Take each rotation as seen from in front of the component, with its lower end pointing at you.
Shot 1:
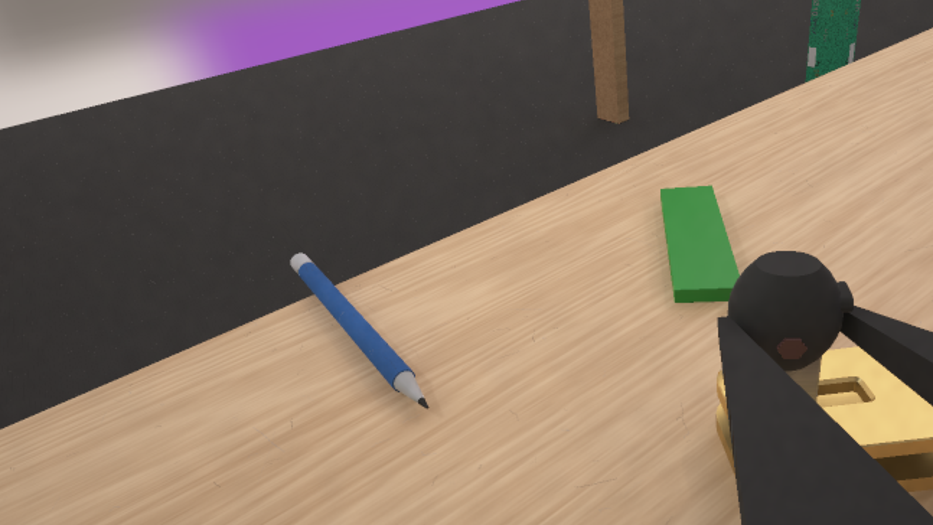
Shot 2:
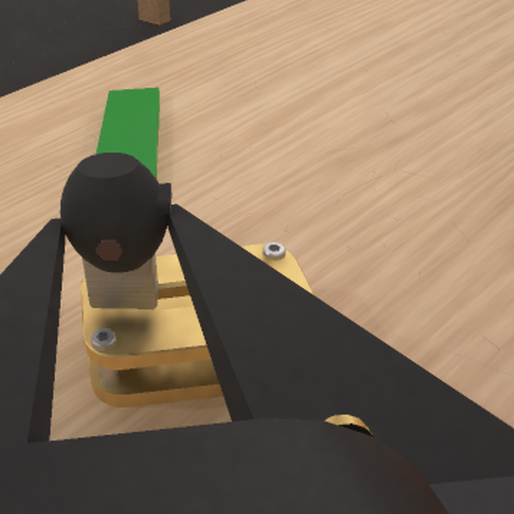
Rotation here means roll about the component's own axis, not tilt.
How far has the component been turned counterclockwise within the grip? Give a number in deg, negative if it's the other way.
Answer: +11
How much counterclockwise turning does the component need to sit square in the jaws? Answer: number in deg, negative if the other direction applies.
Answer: -11
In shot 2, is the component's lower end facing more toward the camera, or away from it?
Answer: away
